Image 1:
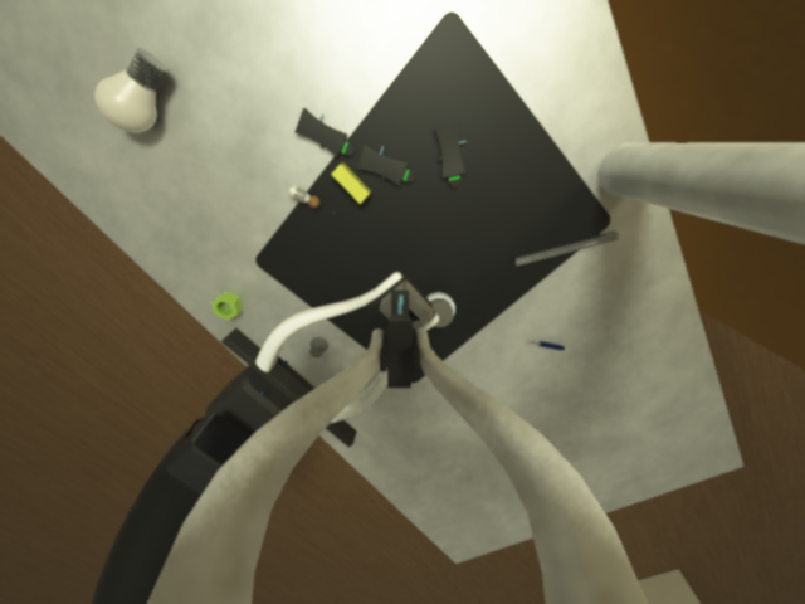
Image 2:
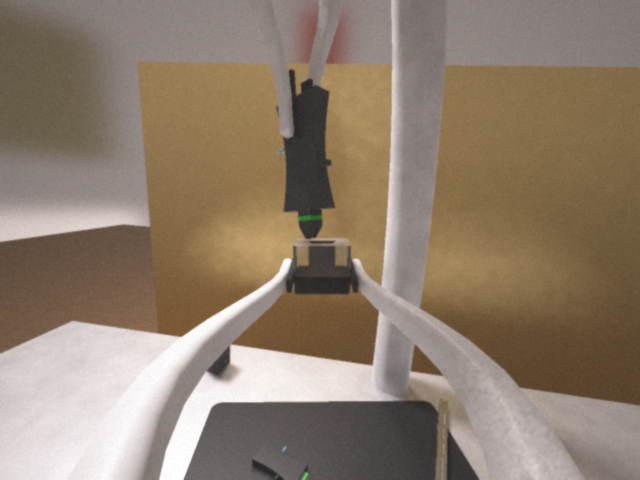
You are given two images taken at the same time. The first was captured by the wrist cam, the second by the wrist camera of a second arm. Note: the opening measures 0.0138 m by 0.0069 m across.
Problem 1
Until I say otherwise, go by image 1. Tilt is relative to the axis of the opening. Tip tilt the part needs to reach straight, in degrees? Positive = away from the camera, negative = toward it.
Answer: -7°
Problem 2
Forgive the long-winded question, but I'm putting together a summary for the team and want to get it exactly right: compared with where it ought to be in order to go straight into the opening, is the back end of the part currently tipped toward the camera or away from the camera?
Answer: Toward
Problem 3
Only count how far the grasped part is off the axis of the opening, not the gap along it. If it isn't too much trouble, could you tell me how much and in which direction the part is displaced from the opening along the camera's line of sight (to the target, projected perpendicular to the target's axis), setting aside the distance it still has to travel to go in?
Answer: 4 mm toward the camera
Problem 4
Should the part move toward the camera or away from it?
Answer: away
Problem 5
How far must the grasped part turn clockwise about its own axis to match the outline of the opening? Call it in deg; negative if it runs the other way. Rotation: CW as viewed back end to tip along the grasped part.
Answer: -43
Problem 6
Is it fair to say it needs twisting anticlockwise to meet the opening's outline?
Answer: Yes
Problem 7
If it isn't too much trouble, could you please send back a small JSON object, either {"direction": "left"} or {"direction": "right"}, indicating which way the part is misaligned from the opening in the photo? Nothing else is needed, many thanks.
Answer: {"direction": "left"}
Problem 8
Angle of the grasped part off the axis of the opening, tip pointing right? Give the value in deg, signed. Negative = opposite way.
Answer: -2
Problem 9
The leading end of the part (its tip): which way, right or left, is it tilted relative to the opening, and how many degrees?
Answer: Left, 2°
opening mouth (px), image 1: (406,314)
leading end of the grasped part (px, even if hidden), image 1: (399,308)
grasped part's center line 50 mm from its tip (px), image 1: (399,340)
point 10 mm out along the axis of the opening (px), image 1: (406,322)
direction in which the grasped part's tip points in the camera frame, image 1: [-0.01, -0.29, 0.96]
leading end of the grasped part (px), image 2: (309,238)
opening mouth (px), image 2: (322,241)
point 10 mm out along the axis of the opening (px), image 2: (322,221)
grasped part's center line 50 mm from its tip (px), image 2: (303,133)
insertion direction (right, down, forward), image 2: [0.00, 0.98, 0.22]
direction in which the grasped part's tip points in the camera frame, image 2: [0.06, 0.99, 0.10]
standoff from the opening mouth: 2 mm
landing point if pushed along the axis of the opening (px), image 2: (309,241)
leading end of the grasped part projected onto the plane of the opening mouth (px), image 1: (400,307)
